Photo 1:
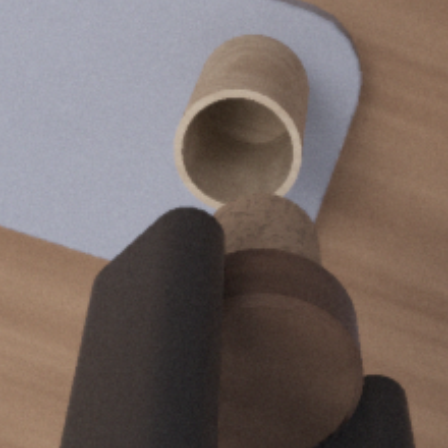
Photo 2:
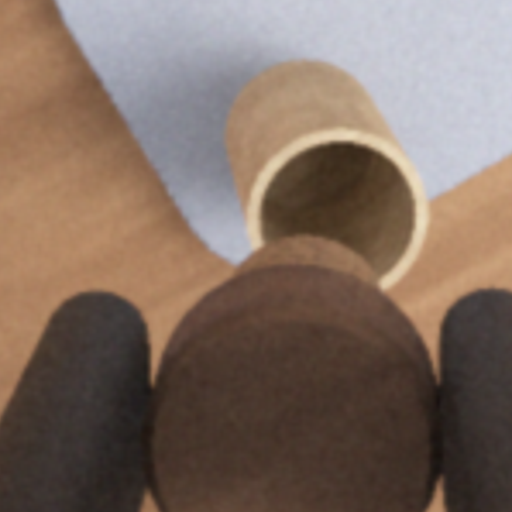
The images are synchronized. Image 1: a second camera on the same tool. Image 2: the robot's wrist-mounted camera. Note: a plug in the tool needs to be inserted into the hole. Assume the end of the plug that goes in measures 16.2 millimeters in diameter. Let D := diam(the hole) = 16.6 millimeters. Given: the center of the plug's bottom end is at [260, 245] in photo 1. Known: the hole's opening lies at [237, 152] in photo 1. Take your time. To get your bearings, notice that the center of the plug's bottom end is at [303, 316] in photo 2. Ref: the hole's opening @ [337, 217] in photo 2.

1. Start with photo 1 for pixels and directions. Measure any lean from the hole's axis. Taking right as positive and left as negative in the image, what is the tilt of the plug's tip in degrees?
-5°
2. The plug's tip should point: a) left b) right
b
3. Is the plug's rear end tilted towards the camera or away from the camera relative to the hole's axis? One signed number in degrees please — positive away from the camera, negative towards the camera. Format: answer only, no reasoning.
6
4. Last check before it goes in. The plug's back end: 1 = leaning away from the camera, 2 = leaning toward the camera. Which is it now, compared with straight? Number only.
1
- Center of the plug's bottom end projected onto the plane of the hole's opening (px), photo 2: [276, 230]
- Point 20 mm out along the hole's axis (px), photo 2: [364, 280]
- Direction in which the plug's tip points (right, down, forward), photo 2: [0.02, -0.19, 0.98]
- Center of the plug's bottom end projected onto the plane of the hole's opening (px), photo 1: [272, 178]
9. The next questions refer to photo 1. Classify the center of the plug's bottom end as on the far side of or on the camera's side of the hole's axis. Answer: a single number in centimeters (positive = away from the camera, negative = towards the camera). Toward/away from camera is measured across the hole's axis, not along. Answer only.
0.27
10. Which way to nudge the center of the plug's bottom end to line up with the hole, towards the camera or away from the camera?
Towards
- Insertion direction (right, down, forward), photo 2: [-0.12, -0.21, 0.97]
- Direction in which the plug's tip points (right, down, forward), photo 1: [0.00, -0.59, 0.81]
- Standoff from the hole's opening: 2.60 cm
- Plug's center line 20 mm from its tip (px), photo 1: [261, 328]
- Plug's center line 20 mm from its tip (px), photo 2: [296, 396]
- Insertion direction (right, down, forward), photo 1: [0.07, -0.48, 0.87]
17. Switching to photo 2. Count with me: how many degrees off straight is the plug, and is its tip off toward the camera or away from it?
4 degrees, away from the camera.
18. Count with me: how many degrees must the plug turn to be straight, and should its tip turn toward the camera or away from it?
4 degrees, toward the camera.
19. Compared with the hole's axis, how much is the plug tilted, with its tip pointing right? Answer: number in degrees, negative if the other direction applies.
7
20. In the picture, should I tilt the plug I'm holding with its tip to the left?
Yes
